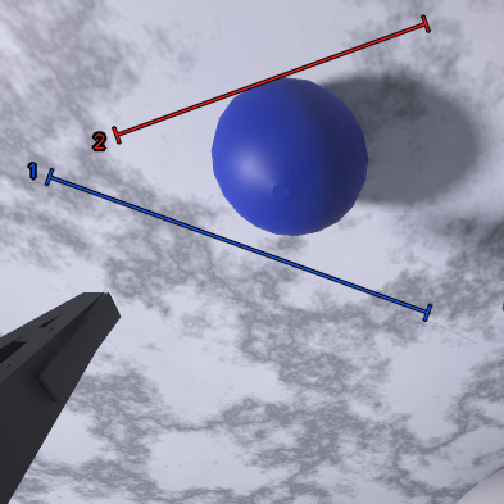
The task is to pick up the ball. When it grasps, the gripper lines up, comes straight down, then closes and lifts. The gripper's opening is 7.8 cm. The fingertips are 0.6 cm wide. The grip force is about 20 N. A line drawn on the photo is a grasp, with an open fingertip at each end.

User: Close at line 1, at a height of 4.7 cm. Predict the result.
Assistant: The fingers miss it, and close on air.
